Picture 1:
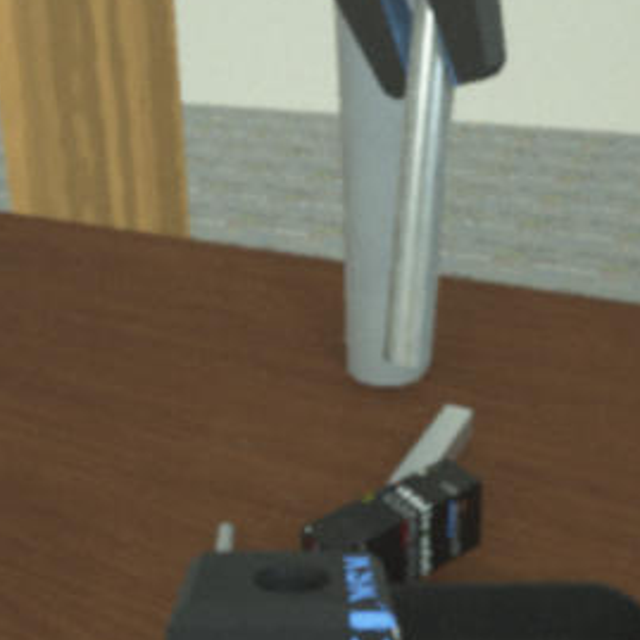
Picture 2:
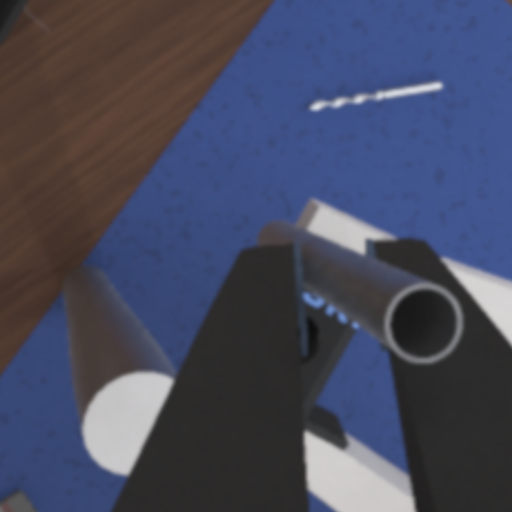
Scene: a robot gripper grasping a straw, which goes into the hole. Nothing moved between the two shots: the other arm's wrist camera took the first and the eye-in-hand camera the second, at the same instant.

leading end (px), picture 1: [406, 360]
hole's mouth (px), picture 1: [291, 578]
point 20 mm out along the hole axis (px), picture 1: [291, 434]
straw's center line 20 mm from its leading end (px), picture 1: [417, 235]
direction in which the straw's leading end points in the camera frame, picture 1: [-0.08, 1.00, 0.05]
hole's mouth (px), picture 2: [292, 339]
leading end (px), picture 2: [278, 241]
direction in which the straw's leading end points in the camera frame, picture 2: [-0.22, -0.03, 0.98]
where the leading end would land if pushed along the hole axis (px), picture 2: [278, 227]
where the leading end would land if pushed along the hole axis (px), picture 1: [408, 547]
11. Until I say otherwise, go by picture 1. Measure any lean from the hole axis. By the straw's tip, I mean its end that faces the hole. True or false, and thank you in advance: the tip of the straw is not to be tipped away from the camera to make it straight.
True
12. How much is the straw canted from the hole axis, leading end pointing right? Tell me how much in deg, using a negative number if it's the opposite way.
-5
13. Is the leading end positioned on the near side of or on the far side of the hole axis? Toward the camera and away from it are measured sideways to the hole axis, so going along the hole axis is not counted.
far side
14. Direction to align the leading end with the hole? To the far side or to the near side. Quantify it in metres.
0.0143 m to the near side
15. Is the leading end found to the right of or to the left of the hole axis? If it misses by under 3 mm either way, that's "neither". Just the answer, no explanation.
right
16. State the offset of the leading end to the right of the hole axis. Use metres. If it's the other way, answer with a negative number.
+0.0173
